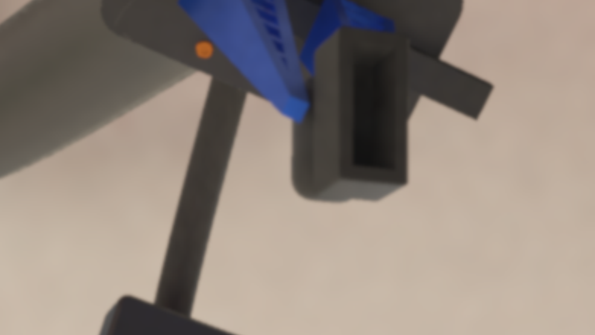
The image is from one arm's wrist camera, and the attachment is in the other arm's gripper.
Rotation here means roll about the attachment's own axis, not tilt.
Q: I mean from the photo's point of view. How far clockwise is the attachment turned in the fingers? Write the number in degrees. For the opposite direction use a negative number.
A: -17

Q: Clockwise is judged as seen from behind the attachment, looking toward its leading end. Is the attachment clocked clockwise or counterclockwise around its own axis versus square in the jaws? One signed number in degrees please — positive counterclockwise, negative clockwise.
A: -17

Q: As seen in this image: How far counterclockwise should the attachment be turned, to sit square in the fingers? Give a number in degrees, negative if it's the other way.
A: -17
